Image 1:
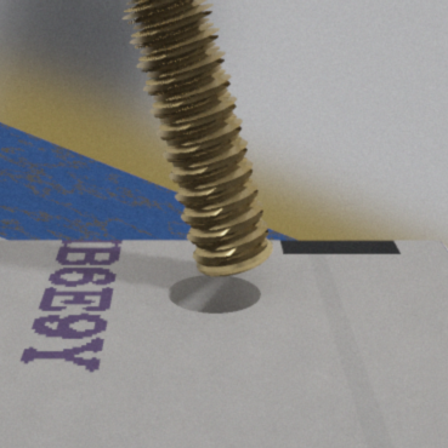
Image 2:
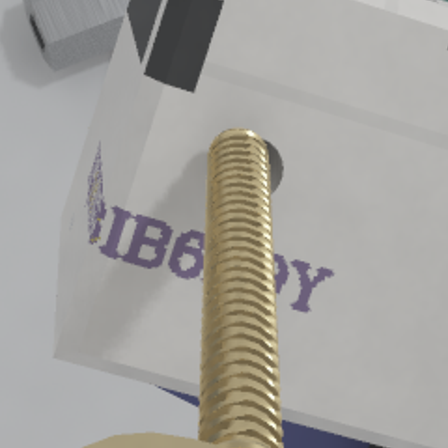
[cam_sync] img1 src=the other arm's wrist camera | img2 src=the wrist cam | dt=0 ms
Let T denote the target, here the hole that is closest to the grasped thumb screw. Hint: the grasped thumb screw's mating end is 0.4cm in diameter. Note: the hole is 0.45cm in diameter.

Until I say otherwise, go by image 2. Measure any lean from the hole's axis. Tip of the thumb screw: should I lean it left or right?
Left.
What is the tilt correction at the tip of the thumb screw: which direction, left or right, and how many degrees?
Left, 6°
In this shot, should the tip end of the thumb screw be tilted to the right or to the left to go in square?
It should be tilted to the left.
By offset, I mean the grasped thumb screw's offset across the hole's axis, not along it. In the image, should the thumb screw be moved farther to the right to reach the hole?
Yes
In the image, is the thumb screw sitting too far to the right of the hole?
No
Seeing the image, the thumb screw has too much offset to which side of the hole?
The left
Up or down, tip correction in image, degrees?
Down 14°
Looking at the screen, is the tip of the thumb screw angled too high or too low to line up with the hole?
Too high
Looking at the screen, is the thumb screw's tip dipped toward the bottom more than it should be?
No
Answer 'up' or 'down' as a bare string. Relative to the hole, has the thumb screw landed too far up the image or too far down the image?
up
